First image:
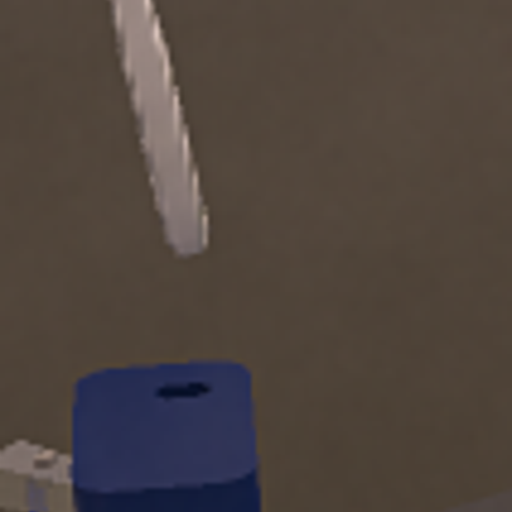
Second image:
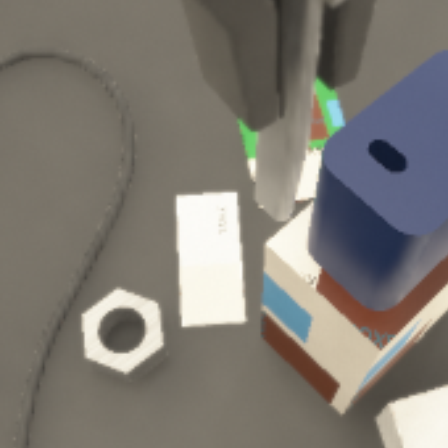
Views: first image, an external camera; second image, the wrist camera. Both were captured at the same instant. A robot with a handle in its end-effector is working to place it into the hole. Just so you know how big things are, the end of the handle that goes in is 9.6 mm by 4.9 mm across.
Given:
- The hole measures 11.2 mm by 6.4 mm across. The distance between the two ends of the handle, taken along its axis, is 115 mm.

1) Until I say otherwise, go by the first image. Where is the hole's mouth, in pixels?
(182, 390)
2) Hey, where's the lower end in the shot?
(191, 252)
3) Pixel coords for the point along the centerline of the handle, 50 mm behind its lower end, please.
(136, 24)
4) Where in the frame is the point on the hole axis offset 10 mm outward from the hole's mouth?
(178, 345)
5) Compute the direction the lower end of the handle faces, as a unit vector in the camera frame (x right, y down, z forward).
[0.20, 0.94, 0.28]
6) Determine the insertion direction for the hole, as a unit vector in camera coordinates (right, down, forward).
[0.05, 0.91, 0.40]
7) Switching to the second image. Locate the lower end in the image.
(272, 207)
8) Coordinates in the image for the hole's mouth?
(387, 156)
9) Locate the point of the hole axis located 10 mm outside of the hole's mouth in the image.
(394, 134)
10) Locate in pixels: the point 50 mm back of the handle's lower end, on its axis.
(285, 115)
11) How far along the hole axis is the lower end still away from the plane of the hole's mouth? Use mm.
14.9 mm
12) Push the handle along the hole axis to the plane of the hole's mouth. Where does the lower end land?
(270, 237)
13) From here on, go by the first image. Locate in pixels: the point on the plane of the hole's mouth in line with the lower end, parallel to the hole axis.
(197, 317)
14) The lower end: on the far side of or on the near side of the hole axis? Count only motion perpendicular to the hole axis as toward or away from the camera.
far side
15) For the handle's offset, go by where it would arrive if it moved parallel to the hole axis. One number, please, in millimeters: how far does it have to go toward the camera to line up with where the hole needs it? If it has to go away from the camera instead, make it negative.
+37.2 mm
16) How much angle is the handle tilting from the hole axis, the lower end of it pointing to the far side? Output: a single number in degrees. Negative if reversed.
-8
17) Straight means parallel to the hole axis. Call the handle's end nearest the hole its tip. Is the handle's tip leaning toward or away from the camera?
It's leaning toward the camera.
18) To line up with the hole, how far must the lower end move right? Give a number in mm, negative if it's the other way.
-4.3
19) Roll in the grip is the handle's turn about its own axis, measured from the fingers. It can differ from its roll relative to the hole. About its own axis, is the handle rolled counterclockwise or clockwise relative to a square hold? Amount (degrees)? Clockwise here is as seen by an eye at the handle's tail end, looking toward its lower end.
counterclockwise, 9°
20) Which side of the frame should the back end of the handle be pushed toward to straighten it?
Right
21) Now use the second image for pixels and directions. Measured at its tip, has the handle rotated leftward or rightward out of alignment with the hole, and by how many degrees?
Leftward, 3°
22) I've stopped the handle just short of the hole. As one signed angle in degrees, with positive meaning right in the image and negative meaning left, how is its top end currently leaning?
3°
